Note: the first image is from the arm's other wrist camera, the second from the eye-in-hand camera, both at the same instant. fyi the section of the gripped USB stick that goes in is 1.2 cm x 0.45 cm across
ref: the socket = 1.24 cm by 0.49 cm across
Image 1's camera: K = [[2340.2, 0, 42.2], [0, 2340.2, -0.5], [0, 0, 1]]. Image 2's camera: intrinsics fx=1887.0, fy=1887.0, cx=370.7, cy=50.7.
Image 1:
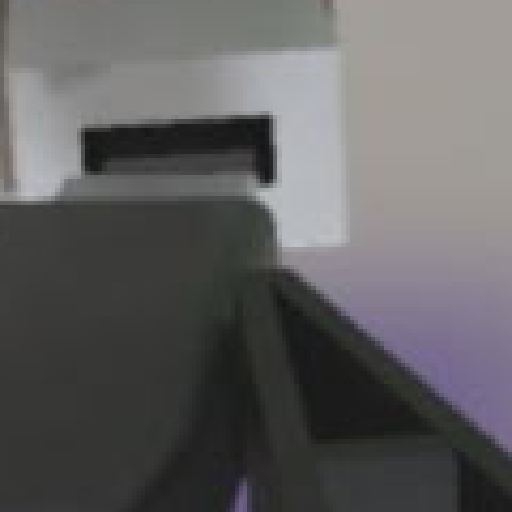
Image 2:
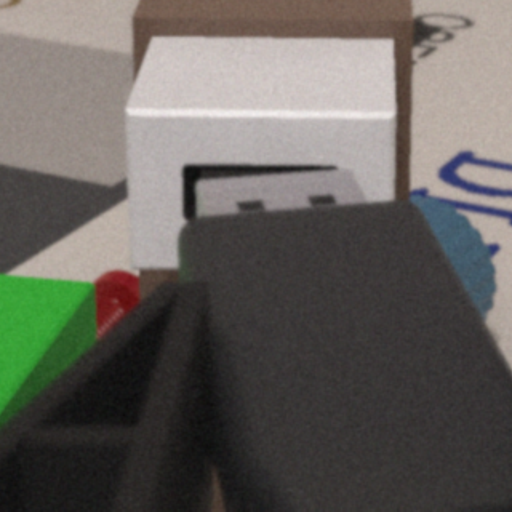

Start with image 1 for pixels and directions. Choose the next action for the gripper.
Swing the gripped USB stick's back end 12° right and 3° away from the camera, pivoting on its tip. Move the gripped USB stick 1.5 mm right and 1.4 mm towards the camera. Then push it straight in.
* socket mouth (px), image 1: (178, 156)
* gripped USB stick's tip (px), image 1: (162, 208)
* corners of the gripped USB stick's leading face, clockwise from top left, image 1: (64, 175), (257, 171), (261, 241), (70, 243)
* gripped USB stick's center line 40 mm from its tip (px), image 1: (23, 494)
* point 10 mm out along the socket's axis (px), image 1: (188, 211)
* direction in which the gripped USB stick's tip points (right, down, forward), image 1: [0.21, -0.24, 0.95]
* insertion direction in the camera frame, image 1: [0.00, -0.26, 0.97]
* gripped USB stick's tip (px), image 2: (274, 200)
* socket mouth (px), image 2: (260, 193)
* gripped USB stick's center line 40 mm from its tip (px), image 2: (385, 481)
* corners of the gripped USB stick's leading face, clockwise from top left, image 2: (195, 179), (352, 167), (352, 220), (197, 233)
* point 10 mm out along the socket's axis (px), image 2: (253, 244)
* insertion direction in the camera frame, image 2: [0.00, -0.30, 0.95]
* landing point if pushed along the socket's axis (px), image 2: (278, 175)
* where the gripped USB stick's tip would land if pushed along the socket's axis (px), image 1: (159, 180)

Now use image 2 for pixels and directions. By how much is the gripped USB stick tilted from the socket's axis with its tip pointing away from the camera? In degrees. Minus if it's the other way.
0

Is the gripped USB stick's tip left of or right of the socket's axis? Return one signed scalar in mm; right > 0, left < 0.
+1.2
